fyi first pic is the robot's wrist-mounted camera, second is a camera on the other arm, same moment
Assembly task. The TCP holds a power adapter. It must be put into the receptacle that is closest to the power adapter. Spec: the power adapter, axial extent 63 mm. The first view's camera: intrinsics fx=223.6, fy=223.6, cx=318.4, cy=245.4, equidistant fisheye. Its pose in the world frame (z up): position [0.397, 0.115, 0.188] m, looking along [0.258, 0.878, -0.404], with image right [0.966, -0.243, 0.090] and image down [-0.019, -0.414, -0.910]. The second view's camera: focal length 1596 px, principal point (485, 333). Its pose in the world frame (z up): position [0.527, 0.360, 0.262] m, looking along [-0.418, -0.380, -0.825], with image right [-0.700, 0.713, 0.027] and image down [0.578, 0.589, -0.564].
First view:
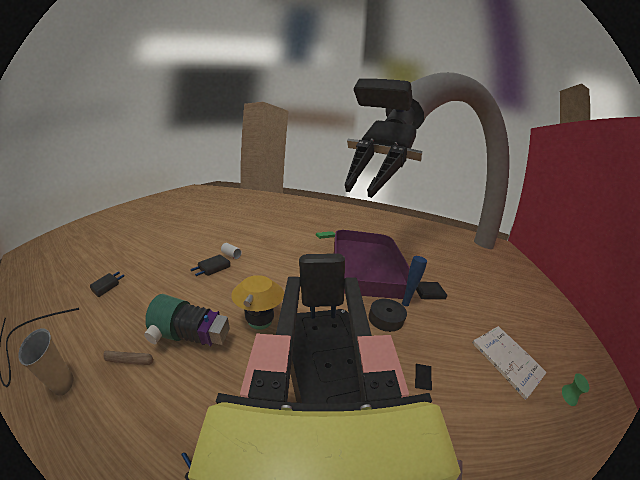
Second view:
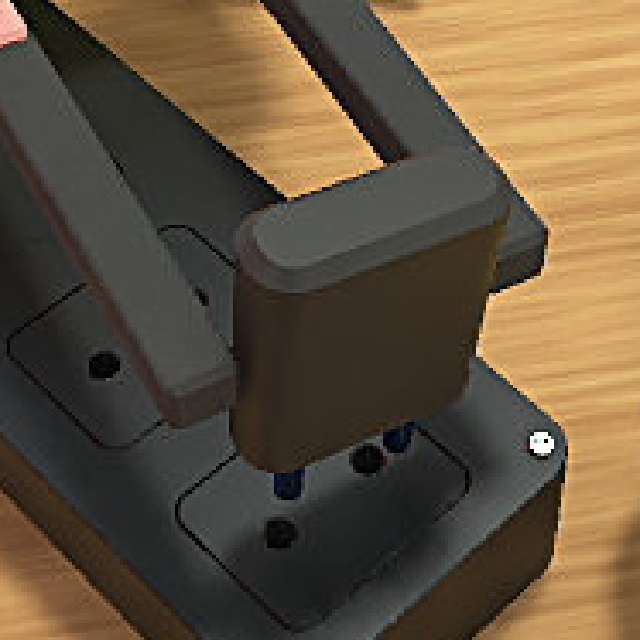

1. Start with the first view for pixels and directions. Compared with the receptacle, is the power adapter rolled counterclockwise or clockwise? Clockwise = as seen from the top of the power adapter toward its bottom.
clockwise
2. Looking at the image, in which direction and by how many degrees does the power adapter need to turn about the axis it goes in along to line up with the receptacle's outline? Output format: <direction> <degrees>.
counterclockwise 14
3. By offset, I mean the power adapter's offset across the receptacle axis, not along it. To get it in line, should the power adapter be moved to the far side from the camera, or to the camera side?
To the camera side, 1.8 mm.
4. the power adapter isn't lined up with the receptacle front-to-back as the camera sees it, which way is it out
back, away from the camera
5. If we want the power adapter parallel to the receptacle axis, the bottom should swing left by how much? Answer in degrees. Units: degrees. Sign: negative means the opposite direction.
7
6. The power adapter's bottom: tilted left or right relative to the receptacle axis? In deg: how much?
7° right
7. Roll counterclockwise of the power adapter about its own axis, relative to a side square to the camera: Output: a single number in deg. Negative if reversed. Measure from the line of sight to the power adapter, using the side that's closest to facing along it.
0
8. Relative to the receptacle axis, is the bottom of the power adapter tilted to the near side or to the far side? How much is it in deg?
1° to the near side
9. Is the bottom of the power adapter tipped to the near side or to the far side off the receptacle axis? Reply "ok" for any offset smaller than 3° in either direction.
ok
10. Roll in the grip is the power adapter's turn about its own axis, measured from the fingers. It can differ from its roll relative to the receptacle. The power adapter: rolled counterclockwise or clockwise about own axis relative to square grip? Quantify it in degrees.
0°
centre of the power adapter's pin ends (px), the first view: (323, 317)
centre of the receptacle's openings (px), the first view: (325, 326)
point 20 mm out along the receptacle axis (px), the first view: (327, 311)
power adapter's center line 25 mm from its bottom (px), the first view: (322, 295)
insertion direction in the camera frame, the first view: [-0.09, 0.91, 0.40]
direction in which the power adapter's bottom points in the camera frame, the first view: [0.03, 0.93, 0.37]
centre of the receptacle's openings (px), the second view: (324, 495)
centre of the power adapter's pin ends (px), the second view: (342, 466)
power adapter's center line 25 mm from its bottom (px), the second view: (355, 376)
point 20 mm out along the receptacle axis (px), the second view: (316, 431)
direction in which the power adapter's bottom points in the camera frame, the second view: [-0.14, 0.58, 0.80]
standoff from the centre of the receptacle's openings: 10.1 mm
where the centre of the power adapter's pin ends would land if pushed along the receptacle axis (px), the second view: (345, 497)
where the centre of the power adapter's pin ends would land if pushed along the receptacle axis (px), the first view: (322, 325)
